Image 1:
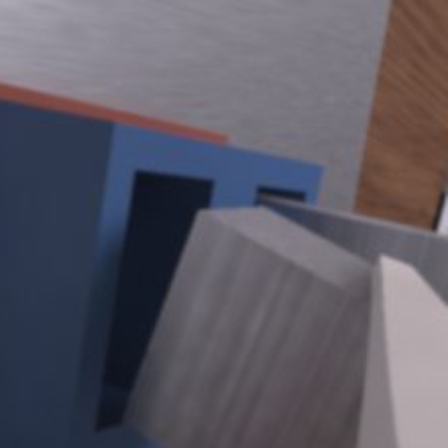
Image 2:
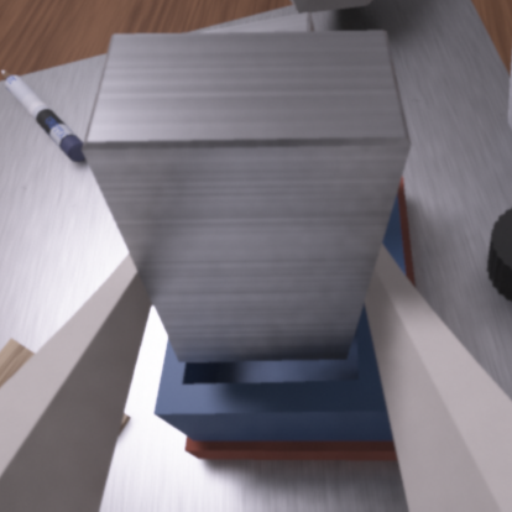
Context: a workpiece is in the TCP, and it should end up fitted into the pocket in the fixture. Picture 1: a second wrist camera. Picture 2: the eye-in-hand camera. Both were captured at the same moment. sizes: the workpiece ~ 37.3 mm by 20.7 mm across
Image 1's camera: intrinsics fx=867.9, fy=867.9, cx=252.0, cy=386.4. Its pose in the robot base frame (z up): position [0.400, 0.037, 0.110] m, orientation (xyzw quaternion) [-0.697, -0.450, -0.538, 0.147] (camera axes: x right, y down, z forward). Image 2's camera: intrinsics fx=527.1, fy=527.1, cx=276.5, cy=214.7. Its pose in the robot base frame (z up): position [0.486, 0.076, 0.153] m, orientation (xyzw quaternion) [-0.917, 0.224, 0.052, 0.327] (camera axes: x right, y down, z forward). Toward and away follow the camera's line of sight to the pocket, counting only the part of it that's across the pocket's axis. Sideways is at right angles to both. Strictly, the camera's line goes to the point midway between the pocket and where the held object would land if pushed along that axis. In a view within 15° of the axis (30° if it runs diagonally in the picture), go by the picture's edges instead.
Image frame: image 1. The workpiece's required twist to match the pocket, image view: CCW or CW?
CW

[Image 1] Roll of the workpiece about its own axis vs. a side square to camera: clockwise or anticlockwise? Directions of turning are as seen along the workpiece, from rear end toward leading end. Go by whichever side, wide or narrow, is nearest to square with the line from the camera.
Anticlockwise

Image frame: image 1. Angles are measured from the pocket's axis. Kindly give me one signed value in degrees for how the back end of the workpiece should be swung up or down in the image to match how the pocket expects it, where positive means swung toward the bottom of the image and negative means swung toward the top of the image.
-14°

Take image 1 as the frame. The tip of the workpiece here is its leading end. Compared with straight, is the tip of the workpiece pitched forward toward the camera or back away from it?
The tip is pitched forward toward the camera.

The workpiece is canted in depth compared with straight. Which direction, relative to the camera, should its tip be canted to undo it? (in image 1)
Away from the camera

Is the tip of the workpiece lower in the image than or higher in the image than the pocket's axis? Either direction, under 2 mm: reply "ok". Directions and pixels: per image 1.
ok

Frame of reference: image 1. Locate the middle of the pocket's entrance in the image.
[156, 301]

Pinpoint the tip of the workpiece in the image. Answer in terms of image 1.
[190, 310]

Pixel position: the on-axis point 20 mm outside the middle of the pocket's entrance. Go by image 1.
[262, 331]

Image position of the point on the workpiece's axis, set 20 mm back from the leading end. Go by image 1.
[289, 370]

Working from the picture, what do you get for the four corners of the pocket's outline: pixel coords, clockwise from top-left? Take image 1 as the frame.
[134, 169], [215, 179], [174, 406], [93, 433]

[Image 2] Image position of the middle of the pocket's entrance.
[270, 330]

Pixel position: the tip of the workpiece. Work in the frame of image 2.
[263, 318]

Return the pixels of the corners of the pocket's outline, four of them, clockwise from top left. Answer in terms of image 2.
[197, 289], [354, 277], [358, 379], [181, 384]

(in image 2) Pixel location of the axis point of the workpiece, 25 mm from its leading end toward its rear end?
[259, 266]

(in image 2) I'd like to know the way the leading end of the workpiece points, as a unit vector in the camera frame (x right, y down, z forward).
[0.00, 0.57, 0.82]

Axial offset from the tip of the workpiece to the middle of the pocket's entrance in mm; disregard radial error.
6.6 mm

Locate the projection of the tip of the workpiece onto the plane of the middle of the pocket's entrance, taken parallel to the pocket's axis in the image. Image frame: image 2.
[270, 330]

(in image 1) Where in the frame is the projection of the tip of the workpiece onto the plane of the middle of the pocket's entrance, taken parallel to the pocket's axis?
[157, 301]
